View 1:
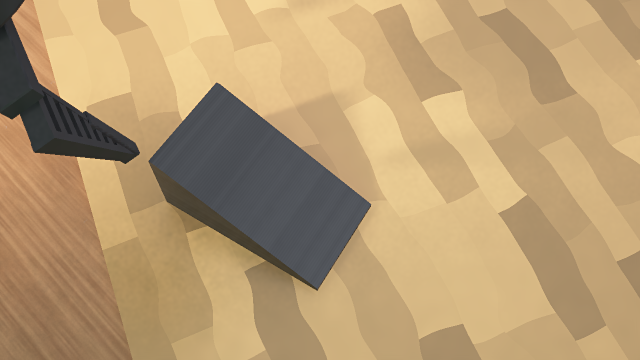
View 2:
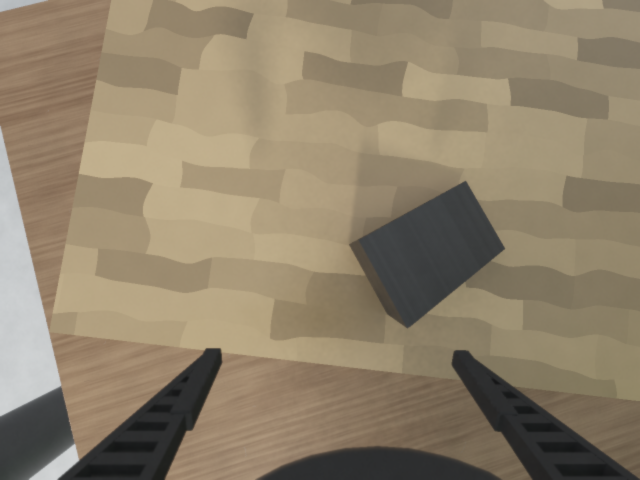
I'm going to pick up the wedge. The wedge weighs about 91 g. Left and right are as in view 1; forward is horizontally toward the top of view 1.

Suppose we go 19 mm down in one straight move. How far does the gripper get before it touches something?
All the way
